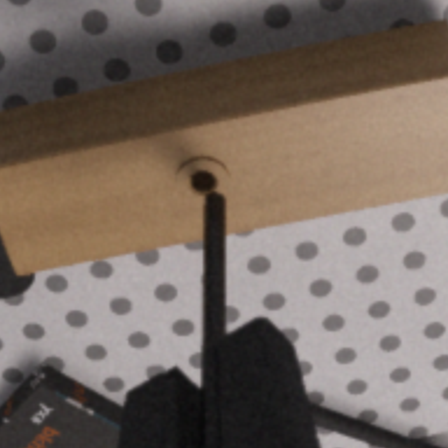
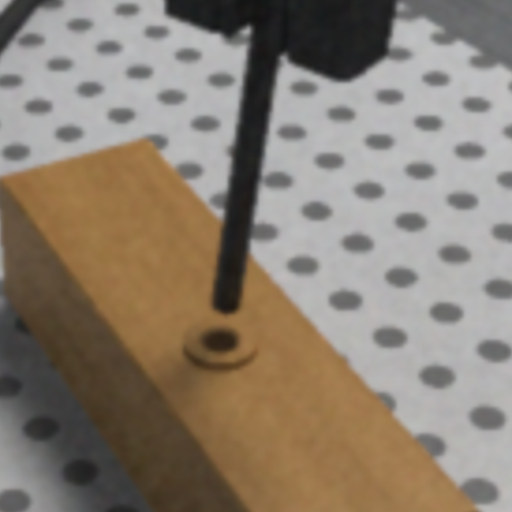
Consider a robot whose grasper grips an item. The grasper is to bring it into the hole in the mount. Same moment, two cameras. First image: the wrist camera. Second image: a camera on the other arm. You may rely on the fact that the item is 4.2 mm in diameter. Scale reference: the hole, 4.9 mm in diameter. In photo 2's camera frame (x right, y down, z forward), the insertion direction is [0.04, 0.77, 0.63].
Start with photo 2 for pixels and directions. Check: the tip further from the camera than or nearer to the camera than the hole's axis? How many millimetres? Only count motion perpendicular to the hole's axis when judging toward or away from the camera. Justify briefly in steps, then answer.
Photo 2: tip at x=224, y=308, hole at x=220, y=339
Photo 1: tip at x=214, y=198, hole at x=202, y=183
Let g be the gap along the axis, d the offset away from photo 2's camera, and s the offset to the right in photo 2
s ≈ 0.5 mm
In photo 2 it looks 4.4 mm out along the axis: 0.78 g + 0.63 d = 4.4
In photo 1 it looks 2.2 mm across the axis (right is positive): 0.96 d - 0.29 s = 2.2
Solving: g = 3.7 mm, d = 2.4 mm
Answer: 2.4 mm further
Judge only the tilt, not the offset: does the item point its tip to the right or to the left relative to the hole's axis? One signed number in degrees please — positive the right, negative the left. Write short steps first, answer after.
Tip at x=224, y=308
30 mm back along its center line: x=253, y=123
If it were straight, that would be at x=229, y=122
The difference has a component of 23.3 px to the right
At about 7.87 px/mm, that's 23.3 / 7.87 = 3.0 mm
Its tail end leans asin(3.0 / 30) = 6° that way, so its tip points to the left
Answer: -6
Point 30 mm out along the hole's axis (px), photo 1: x=205, y=279
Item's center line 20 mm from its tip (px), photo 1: x=214, y=270
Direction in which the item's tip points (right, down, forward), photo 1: [0.02, -0.67, 0.74]
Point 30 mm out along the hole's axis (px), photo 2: x=225, y=157
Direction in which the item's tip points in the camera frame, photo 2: [-0.06, 0.77, 0.64]
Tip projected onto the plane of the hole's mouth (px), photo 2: x=224, y=328
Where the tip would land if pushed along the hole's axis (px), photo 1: x=214, y=188
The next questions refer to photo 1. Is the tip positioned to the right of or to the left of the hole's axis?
Right
